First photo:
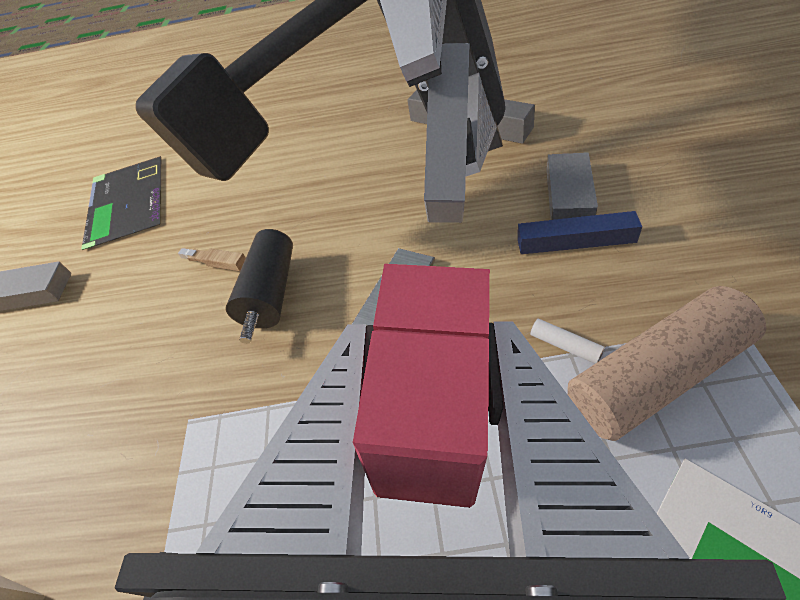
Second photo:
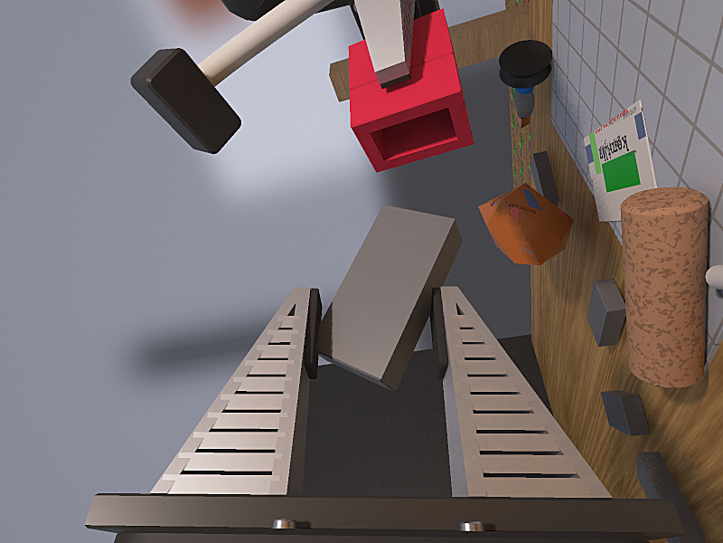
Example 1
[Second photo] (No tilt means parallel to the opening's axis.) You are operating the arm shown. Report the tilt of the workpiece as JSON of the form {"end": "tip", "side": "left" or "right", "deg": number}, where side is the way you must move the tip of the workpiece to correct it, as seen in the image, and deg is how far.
{"end": "tip", "side": "left", "deg": 29.2}
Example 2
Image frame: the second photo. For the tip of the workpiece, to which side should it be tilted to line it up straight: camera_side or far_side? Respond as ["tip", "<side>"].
["tip", "far_side"]
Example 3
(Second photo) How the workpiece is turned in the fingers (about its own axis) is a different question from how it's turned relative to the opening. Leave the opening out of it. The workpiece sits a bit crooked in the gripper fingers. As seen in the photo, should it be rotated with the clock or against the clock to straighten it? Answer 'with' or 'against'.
with
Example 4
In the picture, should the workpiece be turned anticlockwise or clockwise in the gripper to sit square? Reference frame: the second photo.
clockwise
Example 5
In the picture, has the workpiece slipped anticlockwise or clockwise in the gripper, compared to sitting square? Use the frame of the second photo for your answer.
anticlockwise
